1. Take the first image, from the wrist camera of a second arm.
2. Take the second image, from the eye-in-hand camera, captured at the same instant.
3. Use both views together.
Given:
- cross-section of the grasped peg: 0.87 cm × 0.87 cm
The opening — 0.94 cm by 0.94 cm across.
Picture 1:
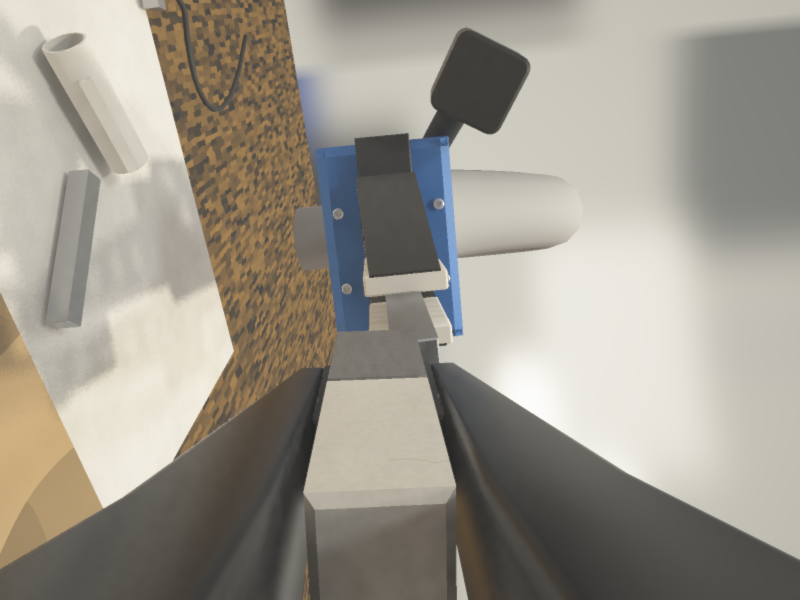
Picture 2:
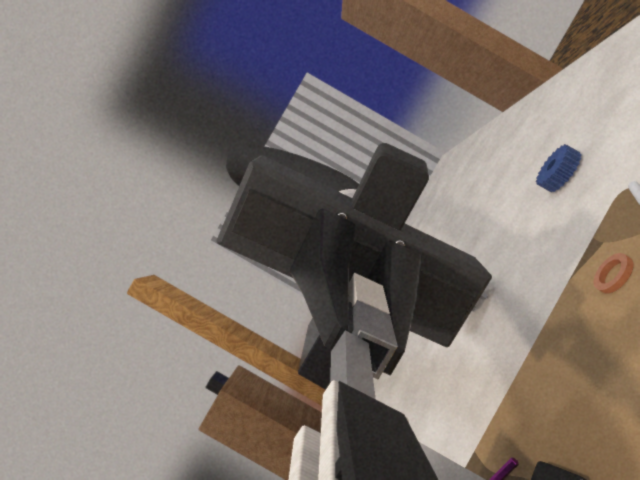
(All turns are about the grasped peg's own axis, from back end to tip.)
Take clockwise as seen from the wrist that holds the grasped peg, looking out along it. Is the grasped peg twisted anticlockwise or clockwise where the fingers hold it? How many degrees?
clockwise, 1 degree
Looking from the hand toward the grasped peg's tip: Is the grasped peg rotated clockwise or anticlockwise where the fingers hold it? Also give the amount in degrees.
clockwise, 1 degree
